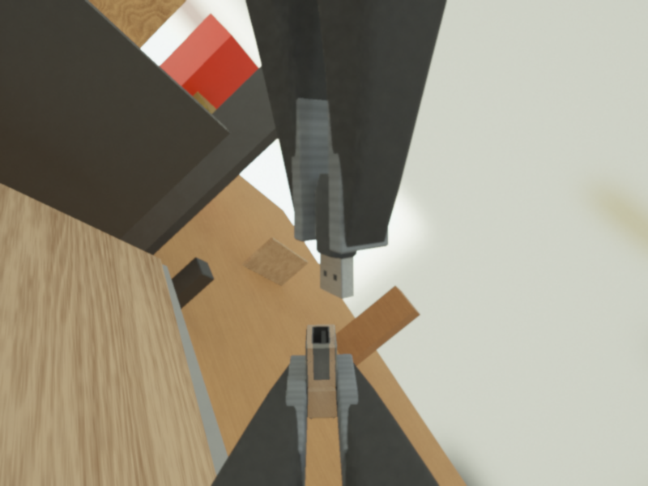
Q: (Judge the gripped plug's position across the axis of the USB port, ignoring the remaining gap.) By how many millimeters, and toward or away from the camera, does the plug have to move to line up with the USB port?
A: 3.2 mm away from the camera.

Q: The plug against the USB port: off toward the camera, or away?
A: toward the camera

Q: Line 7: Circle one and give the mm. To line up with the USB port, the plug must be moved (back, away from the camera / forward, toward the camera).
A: Back, away from the camera, 3.2 mm

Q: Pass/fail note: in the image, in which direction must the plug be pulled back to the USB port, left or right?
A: Left

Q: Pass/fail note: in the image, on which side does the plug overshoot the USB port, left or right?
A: Right

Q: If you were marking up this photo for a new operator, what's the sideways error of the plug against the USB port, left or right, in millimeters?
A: Right, 5.0 mm

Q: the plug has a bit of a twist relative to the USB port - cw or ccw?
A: ccw

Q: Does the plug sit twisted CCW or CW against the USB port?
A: It sits twisted 31° CCW.

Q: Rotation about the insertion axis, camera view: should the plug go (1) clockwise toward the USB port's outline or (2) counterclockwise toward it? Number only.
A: 1
